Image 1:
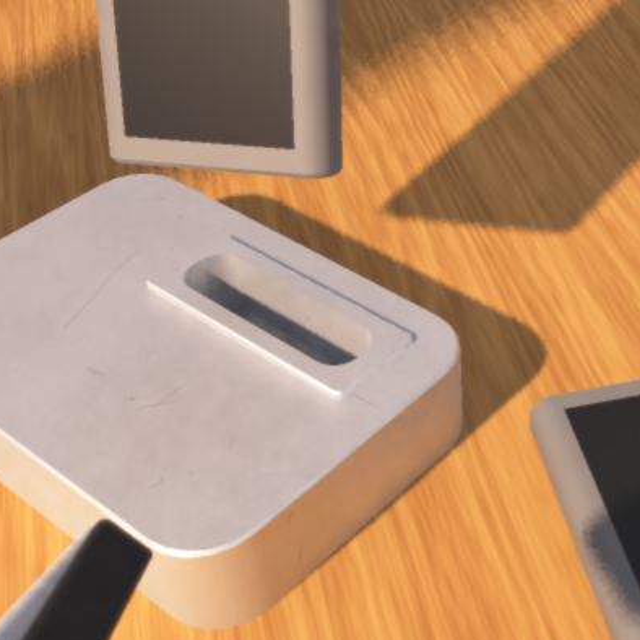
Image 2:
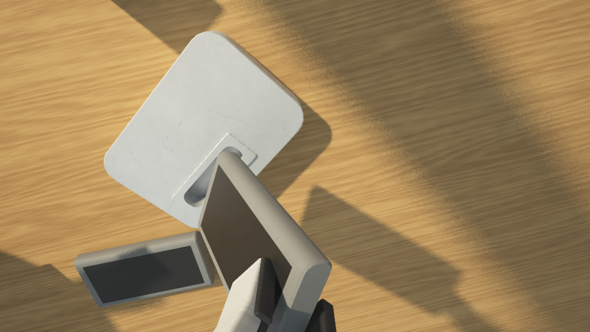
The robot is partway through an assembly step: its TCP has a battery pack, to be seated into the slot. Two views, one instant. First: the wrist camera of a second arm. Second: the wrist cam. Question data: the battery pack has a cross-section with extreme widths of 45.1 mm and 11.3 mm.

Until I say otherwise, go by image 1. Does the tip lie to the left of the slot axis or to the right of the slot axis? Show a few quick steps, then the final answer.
Tip at [225, 166], slot at [274, 306]
Gap along the axis ≈ 28.2 mm
Pushed straight in, it lands at [249, 287]
Its miss has a component of 21.0 px left
Scale that way ≈ 5.09 px/mm
Offset = 21.0 / 5.09 = 4.1 mm
So: Left
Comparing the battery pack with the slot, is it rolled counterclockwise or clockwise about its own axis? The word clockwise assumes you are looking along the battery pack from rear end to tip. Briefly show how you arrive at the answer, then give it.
Across its tip, its midline runs from [122, 158] to [334, 175]
Matched to the slot, that would run from [153, 152] to [306, 182]
So it's rolled about 22° counterclockwise
So: Counterclockwise
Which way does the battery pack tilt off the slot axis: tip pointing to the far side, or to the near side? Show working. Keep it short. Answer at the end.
If it were straight, the battery pack would be seen about 59° from end-on
It's seen about 80° from end-on
Its rear end leans 80 - 59 = 21° to the far side, so its tip points to the near side
So: Near side
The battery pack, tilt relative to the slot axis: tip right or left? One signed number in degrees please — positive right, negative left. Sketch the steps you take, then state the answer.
Tip at [225, 166]
20 mm back along its center line: [218, 52]
If it were straight, that would be at [204, 65]
The difference has a component of 15.9 px right
At about 5.83 px/mm, that's 15.9 / 5.83 = 2.7 mm
Its rear end leans asin(2.7 / 20) = 8° that way, so its tip points left
So: -8
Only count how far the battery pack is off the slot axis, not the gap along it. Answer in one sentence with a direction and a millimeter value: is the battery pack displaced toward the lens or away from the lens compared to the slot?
It is displaced 7.5 mm away from the lens.
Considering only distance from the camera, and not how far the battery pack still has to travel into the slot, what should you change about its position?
Move it closer to the camera
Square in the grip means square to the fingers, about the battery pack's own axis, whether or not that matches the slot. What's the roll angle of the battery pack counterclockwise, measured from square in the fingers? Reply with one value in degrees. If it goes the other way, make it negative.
25
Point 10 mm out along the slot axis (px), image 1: [267, 266]
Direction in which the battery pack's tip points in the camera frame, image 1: [-0.03, 0.93, 0.37]
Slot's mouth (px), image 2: [212, 177]
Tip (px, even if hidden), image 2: [217, 191]
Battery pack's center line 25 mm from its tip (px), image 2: [233, 218]
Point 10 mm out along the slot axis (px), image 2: [210, 185]
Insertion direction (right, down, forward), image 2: [-0.09, -0.40, 0.91]
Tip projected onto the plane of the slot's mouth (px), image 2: [223, 168]
